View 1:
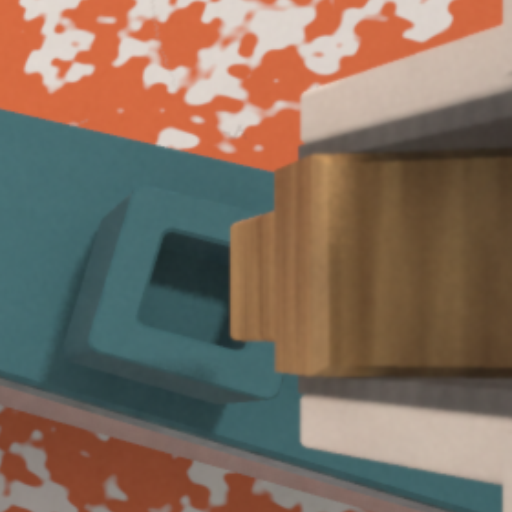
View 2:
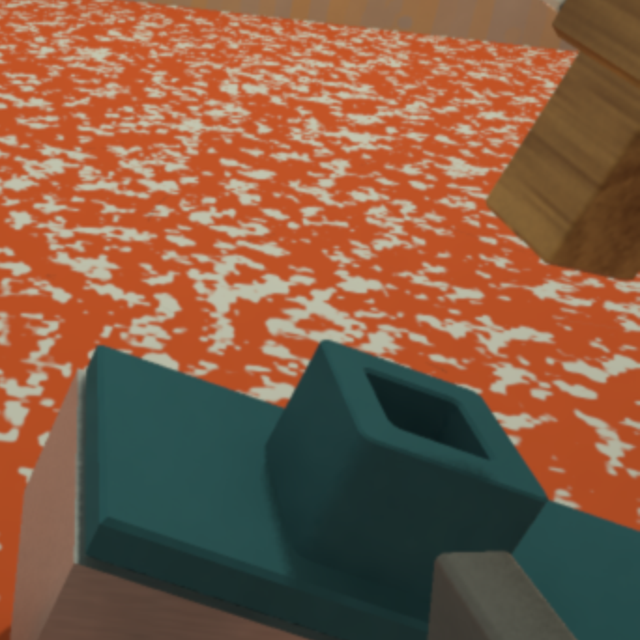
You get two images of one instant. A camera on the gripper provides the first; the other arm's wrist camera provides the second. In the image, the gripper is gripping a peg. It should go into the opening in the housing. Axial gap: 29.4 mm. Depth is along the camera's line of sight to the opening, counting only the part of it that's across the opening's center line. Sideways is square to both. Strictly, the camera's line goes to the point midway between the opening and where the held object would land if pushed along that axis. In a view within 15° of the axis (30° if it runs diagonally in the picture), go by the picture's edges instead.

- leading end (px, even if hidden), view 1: (295, 281)
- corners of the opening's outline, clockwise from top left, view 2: (365, 367), (457, 400), (495, 460), (393, 425)
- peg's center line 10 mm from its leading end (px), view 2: (599, 177)
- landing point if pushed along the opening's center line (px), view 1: (209, 310)
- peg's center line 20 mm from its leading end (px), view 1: (373, 271)
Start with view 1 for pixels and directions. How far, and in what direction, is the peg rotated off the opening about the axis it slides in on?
17 degrees counterclockwise
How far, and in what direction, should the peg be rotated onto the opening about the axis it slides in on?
17 degrees clockwise
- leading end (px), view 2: (554, 243)
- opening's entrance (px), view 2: (427, 412)
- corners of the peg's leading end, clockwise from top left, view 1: (234, 229), (356, 226), (357, 334), (235, 334)
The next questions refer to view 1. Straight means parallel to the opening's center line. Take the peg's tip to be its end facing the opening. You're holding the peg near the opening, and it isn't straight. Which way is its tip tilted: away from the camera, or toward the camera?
away
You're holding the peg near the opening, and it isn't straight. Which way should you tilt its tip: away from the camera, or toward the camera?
toward
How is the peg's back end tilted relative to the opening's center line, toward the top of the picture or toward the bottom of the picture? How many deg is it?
5° down
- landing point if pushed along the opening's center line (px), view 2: (443, 426)
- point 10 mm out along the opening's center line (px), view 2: (462, 353)
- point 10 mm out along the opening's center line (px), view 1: (229, 279)
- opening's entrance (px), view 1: (204, 290)
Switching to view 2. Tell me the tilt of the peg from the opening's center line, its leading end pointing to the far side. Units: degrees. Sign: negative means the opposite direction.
6
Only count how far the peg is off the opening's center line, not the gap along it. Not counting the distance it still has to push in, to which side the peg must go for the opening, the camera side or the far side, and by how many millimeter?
To the far side, 1.8 mm.
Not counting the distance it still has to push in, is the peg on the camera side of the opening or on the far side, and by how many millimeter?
On the camera side, 1.8 mm.
